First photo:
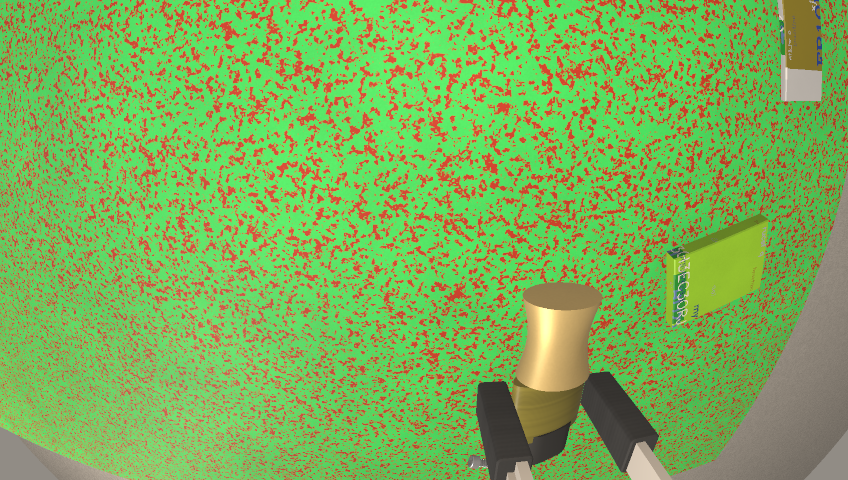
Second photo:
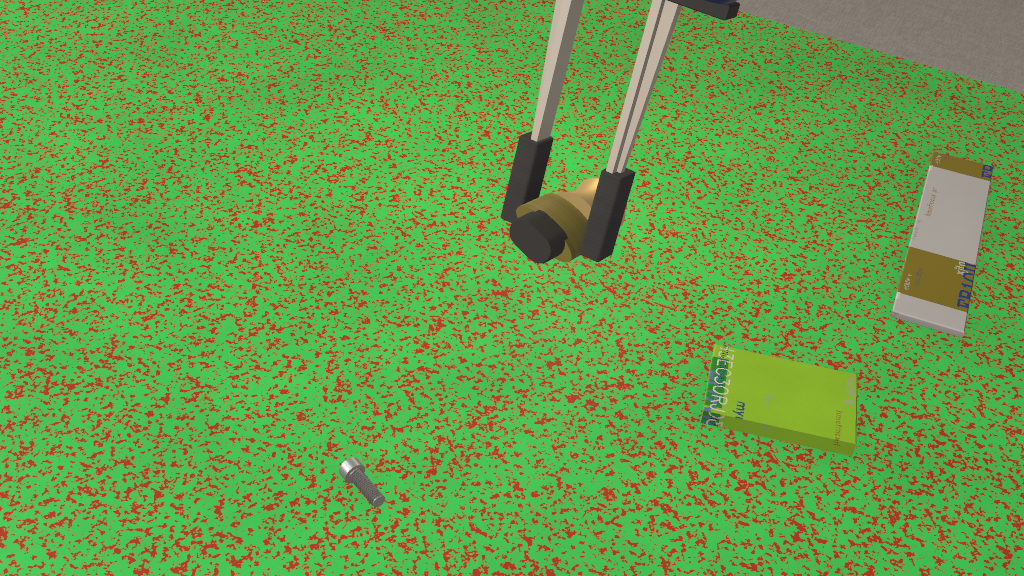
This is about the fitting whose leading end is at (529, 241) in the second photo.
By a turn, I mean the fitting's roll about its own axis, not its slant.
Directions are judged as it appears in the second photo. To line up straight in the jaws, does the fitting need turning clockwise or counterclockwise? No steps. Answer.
Counterclockwise

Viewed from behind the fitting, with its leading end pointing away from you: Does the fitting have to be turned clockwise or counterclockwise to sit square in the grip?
Clockwise

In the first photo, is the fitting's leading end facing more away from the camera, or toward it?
Away

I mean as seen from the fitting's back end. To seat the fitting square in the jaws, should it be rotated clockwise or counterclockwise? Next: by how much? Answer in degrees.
Clockwise, 22°

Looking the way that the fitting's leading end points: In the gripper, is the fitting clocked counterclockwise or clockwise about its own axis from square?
Counterclockwise
